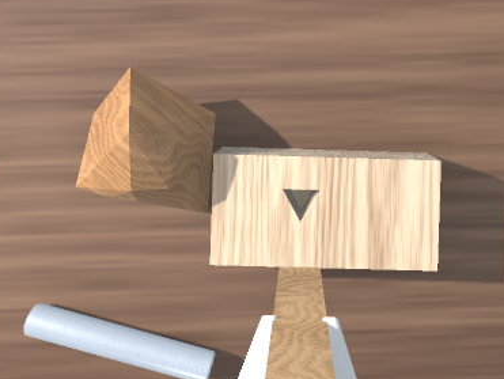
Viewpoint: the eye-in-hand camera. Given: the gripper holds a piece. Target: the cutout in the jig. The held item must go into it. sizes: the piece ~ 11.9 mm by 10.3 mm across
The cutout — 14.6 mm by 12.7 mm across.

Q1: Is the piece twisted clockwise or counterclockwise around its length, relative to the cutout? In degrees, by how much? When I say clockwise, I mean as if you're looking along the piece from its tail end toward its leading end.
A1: 0°
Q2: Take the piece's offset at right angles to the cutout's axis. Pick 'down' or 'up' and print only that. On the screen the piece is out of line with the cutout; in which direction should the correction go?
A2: up
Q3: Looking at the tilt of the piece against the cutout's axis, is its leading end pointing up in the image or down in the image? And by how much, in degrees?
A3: down, 2°
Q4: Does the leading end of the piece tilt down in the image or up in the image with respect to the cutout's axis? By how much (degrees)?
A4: down, 2°
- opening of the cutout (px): (301, 200)
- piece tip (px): (299, 278)
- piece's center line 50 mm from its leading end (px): (299, 362)
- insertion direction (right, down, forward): [-0.02, 0.00, 1.00]
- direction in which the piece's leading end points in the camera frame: [-0.03, 0.04, 1.00]
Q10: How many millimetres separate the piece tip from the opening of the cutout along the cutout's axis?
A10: Can't tell exactly from nearly end-on: about 47 to 69 mm. A side view would settle it.
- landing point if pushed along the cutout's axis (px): (300, 227)
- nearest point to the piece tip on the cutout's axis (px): (300, 242)
